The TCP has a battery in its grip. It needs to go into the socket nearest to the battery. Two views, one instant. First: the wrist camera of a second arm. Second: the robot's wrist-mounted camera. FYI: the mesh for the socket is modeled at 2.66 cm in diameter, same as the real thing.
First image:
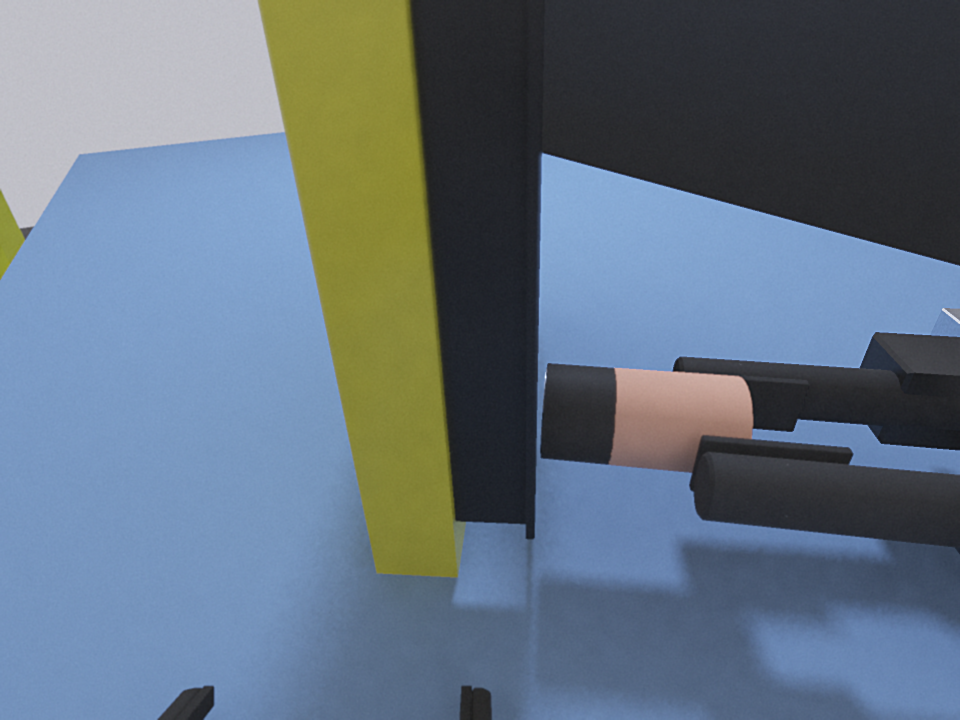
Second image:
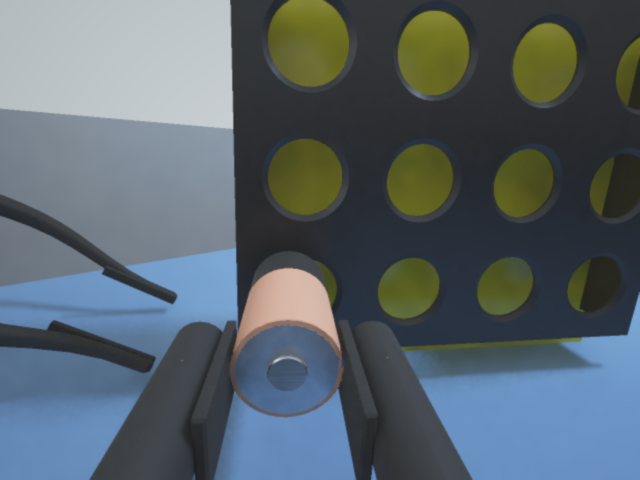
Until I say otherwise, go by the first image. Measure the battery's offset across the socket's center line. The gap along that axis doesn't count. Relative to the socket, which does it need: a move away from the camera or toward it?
away

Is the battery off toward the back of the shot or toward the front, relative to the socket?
Toward the front

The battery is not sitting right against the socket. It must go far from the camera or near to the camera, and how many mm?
Far from the camera, by 7.2 mm.

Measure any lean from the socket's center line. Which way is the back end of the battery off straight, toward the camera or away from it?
Toward the camera, by 2°.

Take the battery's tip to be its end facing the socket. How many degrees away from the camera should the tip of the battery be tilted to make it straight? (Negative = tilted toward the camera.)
-2°

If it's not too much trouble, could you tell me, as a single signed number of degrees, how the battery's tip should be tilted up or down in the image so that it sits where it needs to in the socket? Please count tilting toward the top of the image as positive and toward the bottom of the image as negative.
-4°

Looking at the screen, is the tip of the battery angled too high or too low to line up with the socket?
Too high
